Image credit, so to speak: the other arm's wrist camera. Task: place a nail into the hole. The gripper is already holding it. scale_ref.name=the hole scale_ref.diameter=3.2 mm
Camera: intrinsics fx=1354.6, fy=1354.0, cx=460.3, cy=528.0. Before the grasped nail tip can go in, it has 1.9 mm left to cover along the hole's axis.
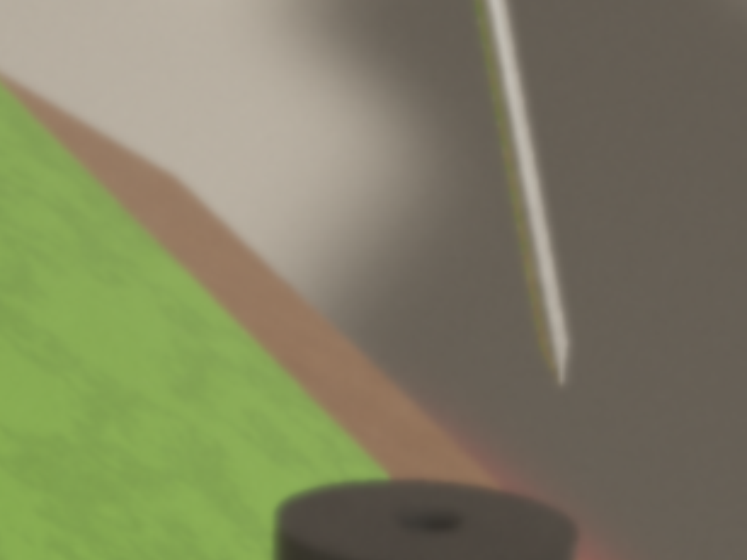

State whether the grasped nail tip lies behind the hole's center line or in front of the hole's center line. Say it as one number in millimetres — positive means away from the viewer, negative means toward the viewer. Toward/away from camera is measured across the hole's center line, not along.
28.2
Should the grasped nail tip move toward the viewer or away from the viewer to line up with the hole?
Toward
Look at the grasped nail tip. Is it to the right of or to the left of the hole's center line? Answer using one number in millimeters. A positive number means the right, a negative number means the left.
7.2
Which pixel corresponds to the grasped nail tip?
[561, 385]
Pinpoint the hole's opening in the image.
[427, 519]
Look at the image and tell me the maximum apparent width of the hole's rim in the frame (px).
62 px
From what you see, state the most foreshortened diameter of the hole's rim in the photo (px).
18 px
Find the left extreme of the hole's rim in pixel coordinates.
[396, 517]
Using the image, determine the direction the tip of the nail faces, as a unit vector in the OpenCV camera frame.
[0.20, 0.94, 0.28]
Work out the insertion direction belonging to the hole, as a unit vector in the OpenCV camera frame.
[-0.07, 0.95, 0.30]
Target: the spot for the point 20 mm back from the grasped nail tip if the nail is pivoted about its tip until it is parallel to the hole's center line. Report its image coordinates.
[589, 85]
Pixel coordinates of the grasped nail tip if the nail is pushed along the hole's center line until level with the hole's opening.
[558, 412]
